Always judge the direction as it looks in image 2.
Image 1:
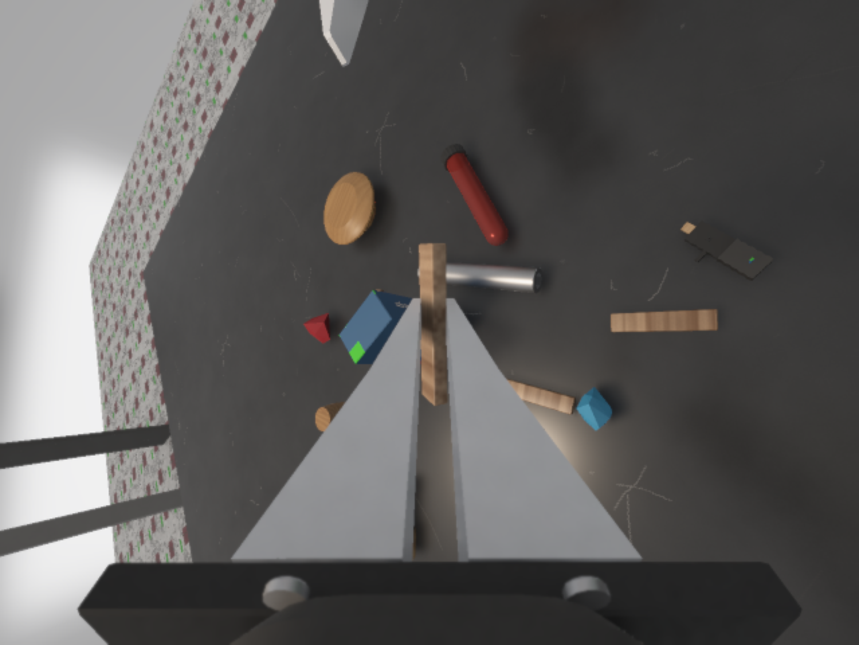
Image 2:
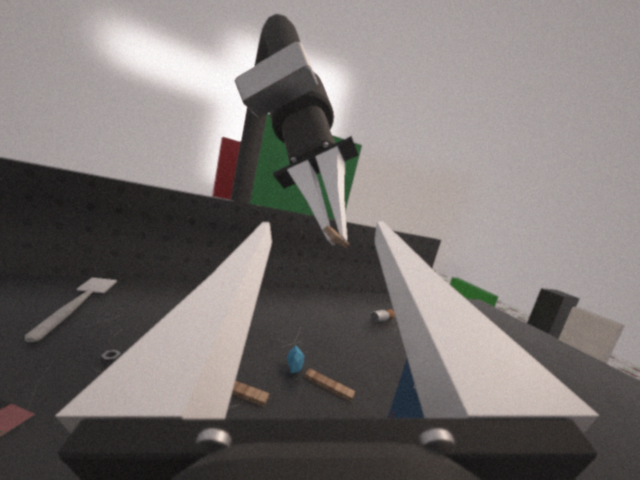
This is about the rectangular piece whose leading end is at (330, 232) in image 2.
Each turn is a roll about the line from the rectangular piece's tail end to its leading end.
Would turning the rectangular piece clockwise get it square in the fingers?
Yes
